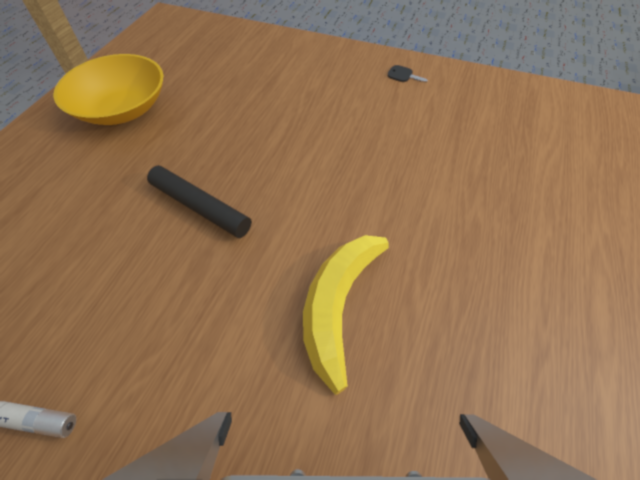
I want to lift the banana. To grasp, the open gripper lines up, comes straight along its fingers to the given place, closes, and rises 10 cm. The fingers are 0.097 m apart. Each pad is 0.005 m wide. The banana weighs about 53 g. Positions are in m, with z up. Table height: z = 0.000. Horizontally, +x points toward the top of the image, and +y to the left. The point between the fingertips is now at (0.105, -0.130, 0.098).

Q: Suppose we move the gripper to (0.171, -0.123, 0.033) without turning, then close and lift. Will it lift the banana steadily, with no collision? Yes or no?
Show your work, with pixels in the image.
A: Open fingertips: (253, 328) and (400, 329)
Their height above the table: 0.033 m
Way in: clear.
Between the pads: nothing. They close 0.010 m short of it.
Answer: No

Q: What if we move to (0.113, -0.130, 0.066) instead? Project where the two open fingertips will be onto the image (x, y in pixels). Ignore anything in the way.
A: (246, 412) and (438, 413)

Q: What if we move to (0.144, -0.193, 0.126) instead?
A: (380, 305) and (609, 306)

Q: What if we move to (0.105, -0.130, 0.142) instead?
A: (207, 391) and (497, 394)

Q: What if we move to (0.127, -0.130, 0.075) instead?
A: (246, 378) and (437, 379)
